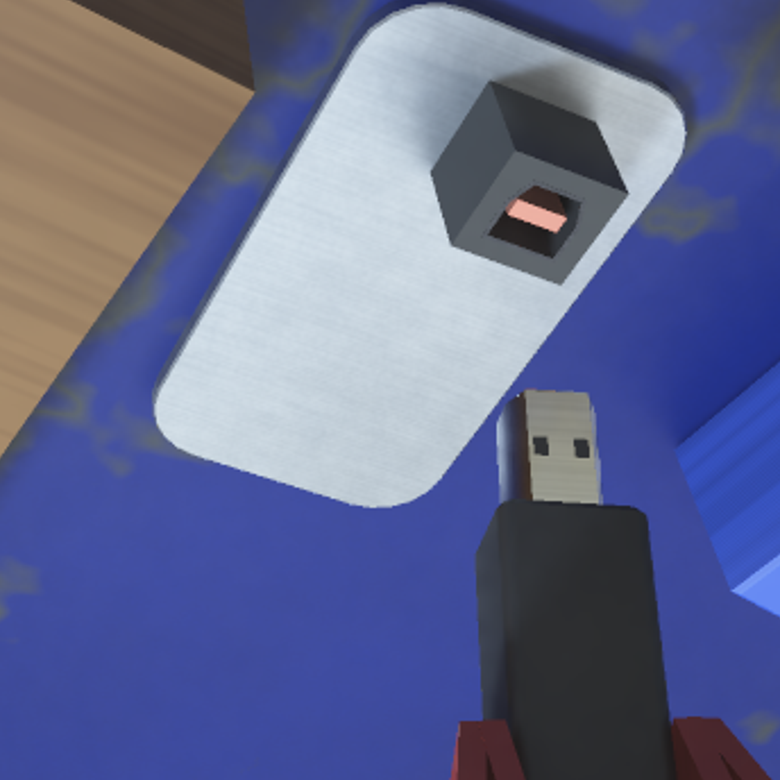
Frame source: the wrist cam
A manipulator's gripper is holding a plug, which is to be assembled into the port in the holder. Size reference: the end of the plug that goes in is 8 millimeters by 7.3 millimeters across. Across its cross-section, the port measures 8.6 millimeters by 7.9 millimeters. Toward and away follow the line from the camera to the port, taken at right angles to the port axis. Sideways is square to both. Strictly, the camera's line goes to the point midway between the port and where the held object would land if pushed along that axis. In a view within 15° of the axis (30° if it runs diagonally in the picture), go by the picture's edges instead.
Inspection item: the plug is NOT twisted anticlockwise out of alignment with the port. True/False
False
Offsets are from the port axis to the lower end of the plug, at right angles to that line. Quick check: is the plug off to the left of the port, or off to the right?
It's off to the left.
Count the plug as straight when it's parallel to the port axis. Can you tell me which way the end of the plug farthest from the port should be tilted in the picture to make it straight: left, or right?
Right
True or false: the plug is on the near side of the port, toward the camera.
True
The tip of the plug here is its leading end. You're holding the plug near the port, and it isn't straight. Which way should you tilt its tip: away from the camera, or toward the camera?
away
